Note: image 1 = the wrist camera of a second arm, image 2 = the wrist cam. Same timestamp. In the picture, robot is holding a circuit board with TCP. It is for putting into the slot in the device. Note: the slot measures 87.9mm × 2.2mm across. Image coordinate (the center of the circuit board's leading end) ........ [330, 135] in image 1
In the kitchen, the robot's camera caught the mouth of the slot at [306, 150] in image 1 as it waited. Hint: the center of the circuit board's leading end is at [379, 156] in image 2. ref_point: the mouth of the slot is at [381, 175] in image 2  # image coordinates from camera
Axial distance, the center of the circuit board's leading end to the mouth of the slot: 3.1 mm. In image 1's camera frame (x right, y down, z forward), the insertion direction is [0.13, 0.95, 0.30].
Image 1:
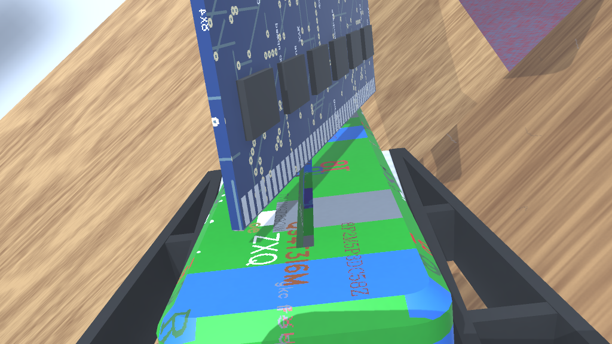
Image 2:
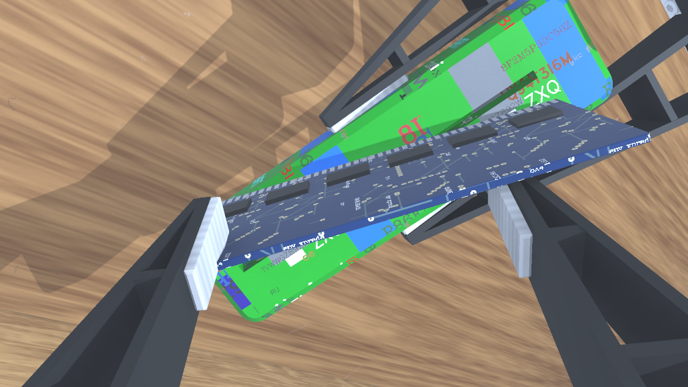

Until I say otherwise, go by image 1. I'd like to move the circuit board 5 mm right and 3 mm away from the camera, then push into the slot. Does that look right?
Not yet. That move goes the wrong way. Turn the circuit board 17° counterclockwise, as seen from its rear end. Move the circuit board 5 mm left and 3 mm away from the camera. Then push it straight in.
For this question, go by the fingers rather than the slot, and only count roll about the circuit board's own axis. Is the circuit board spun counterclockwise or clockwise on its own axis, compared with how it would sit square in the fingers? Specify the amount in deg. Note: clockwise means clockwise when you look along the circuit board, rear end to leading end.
Counterclockwise, 10°
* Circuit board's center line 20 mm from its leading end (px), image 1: [318, 28]
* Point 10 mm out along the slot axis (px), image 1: [299, 101]
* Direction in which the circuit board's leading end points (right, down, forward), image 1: [0.13, 0.95, 0.30]
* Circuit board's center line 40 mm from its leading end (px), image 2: [392, 204]
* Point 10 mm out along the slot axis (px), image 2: [384, 186]
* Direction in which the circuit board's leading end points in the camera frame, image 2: [0.00, -0.27, 0.96]
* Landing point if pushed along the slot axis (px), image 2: [378, 153]
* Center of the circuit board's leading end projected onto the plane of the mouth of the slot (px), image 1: [332, 151]
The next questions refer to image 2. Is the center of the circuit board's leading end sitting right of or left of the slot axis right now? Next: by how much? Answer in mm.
Left, 1 mm
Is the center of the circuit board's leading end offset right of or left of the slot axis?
Left
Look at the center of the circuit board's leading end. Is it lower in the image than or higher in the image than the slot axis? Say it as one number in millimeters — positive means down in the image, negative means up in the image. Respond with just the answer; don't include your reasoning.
-6
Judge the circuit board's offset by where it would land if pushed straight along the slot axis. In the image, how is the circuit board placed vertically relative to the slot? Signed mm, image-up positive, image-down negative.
+6 mm
